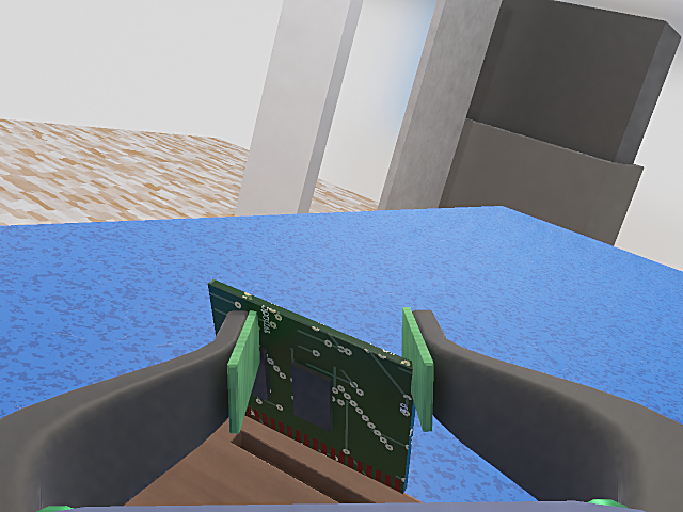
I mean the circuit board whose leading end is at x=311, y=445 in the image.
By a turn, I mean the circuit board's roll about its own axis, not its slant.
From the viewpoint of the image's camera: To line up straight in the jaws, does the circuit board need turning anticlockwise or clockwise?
anticlockwise

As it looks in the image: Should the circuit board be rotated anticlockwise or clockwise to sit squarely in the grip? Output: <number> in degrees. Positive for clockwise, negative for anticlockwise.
-31
